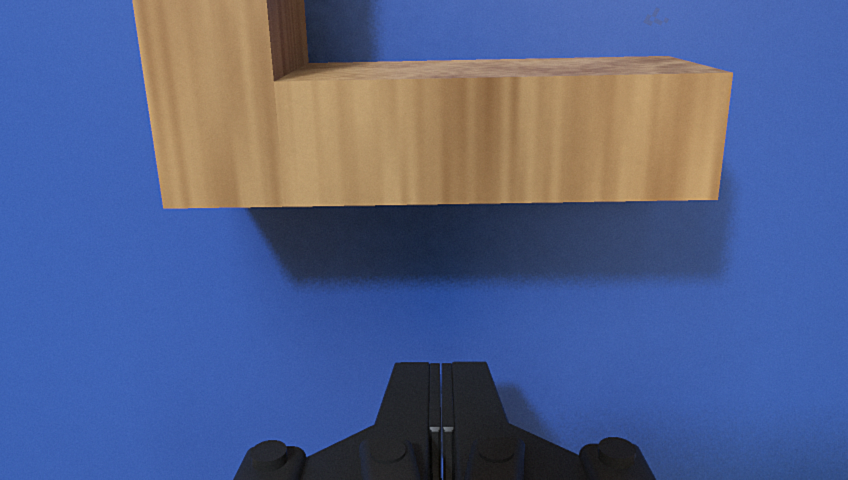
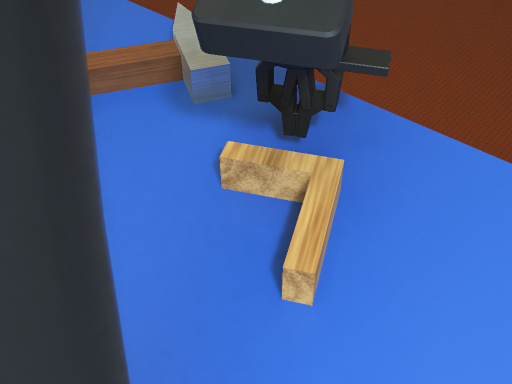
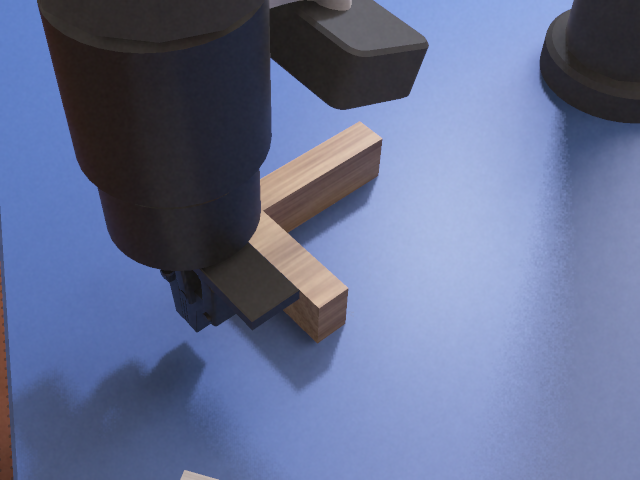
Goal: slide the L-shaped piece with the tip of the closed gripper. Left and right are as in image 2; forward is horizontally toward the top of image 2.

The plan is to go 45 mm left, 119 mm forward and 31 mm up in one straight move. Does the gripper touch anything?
No.
